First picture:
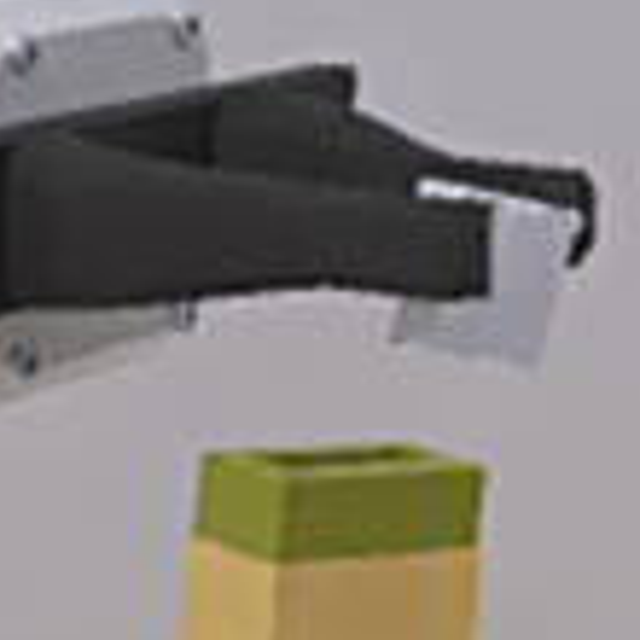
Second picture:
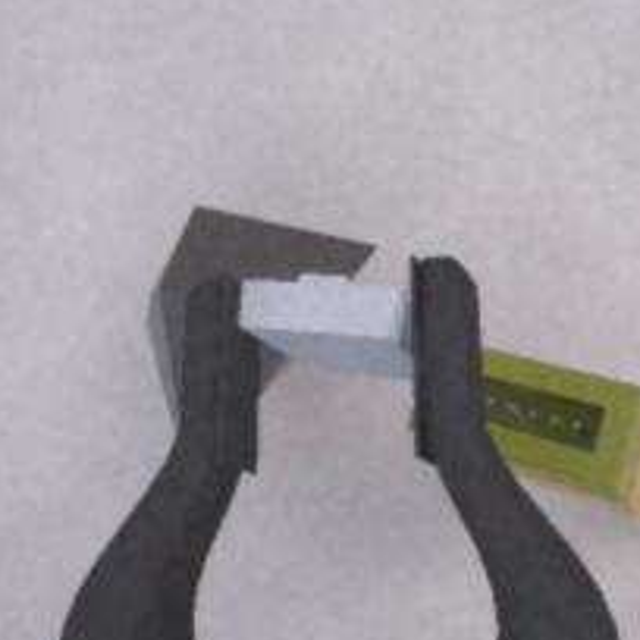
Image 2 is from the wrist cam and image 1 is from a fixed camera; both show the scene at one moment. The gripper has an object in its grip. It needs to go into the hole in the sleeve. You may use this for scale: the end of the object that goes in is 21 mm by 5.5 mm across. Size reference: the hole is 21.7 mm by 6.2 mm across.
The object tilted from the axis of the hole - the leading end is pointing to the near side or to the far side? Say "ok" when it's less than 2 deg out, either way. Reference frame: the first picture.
near side
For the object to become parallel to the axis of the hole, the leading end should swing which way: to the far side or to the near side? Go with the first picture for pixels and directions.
far side
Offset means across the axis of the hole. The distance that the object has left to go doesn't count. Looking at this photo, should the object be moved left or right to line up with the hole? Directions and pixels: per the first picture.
It should be moved left.
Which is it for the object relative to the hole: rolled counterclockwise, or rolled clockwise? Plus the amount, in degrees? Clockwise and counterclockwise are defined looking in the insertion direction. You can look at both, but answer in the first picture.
7 deg counterclockwise
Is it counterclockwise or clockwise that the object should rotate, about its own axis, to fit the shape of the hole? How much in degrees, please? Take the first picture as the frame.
7 deg clockwise
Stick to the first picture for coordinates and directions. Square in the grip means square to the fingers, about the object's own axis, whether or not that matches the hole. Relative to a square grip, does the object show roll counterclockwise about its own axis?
no
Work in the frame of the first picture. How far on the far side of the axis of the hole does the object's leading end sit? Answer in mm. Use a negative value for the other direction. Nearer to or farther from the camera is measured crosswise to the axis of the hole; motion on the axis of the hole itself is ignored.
+11.1
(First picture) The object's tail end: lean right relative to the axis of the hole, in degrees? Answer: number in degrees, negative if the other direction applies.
+8
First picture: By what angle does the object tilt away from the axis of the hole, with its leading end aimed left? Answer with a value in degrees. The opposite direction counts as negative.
+8
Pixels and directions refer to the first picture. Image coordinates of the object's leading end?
(464, 354)
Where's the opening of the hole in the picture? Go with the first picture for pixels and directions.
(346, 458)
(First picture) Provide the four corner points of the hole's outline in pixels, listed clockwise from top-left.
(251, 456), (400, 448), (438, 459), (289, 468)
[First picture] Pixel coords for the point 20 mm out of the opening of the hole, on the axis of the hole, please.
(367, 277)
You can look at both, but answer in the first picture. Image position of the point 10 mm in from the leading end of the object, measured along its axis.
(486, 268)
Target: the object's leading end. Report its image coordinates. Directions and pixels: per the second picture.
(383, 357)
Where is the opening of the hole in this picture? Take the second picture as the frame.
(519, 407)
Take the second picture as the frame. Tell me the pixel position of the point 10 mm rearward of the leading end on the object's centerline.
(346, 331)
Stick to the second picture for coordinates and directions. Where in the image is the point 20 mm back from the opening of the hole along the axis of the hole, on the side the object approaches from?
(479, 370)
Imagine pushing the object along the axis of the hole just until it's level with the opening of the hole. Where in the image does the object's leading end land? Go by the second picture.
(411, 378)
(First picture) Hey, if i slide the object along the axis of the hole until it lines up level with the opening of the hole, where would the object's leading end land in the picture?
(452, 451)
